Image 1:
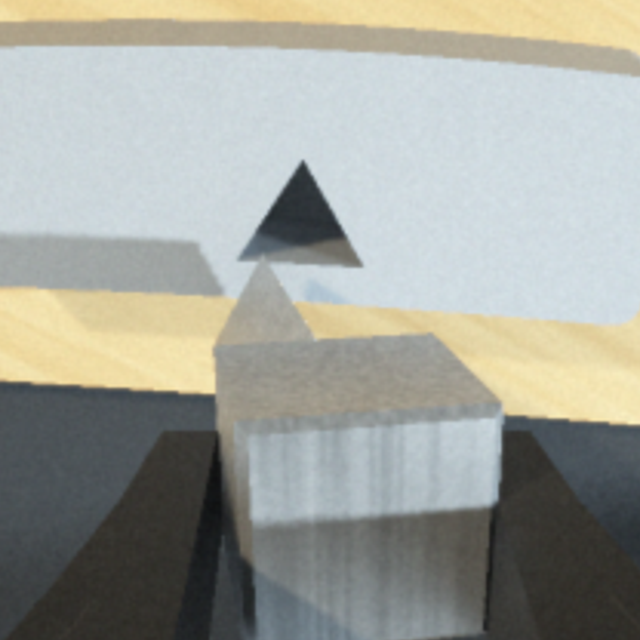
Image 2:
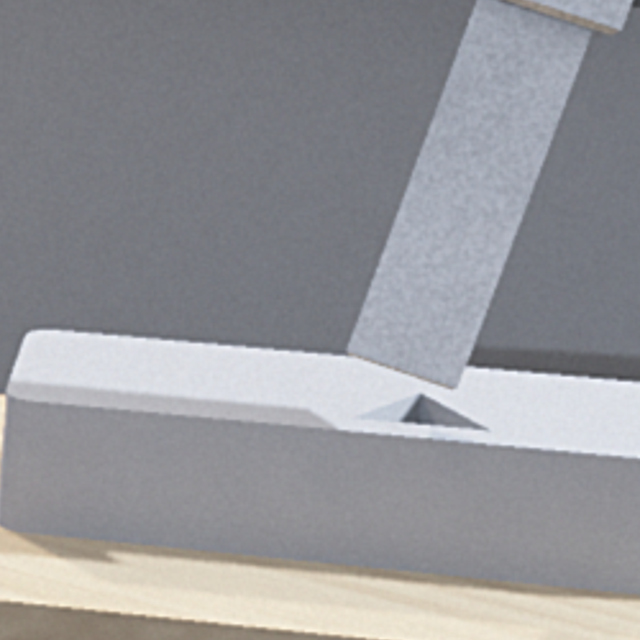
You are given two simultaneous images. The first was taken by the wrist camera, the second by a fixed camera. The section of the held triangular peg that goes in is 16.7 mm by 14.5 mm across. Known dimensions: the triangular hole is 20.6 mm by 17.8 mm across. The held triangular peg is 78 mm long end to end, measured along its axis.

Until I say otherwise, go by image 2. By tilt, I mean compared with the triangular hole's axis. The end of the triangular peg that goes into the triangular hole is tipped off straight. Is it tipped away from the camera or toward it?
toward
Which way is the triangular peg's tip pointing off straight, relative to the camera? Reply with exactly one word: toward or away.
toward
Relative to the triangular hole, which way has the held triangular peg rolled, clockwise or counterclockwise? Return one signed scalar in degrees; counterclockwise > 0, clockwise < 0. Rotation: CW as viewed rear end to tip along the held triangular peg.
2
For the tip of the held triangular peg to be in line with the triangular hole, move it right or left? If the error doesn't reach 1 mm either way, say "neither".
Right
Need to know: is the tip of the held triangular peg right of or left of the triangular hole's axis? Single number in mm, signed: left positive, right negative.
4
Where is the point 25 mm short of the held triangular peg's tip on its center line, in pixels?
(458, 208)
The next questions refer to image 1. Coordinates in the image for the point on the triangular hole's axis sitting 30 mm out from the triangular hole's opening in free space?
(278, 316)
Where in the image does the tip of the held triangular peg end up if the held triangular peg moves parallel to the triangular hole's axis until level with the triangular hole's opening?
(271, 289)
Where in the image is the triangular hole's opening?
(301, 229)
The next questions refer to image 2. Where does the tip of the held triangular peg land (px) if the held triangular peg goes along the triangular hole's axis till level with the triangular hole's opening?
(390, 430)
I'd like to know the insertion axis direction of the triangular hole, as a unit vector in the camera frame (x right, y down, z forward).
[-0.03, 0.94, 0.34]
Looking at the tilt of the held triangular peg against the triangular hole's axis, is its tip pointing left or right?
Left
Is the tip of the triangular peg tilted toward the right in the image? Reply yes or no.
no
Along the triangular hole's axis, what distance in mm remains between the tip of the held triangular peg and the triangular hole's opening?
9 mm
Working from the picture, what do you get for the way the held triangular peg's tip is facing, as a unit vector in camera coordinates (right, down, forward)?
[-0.32, 0.93, 0.16]
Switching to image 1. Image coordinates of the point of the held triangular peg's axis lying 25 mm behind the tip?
(286, 360)
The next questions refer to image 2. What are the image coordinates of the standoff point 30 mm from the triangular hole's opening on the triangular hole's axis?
(445, 218)
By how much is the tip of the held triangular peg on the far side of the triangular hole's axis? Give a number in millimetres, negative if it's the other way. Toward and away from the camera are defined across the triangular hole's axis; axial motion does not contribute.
-11
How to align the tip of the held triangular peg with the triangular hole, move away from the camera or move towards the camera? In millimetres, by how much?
11 mm away
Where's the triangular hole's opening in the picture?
(421, 413)
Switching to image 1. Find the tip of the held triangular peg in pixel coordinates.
(263, 314)
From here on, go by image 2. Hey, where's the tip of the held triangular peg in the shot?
(397, 371)
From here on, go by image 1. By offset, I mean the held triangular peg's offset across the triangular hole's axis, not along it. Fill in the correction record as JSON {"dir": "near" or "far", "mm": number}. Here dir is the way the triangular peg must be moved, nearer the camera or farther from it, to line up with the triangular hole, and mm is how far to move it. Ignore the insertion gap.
{"dir": "near", "mm": 11}
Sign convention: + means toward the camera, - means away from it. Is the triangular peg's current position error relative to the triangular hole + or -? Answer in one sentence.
The error is -.
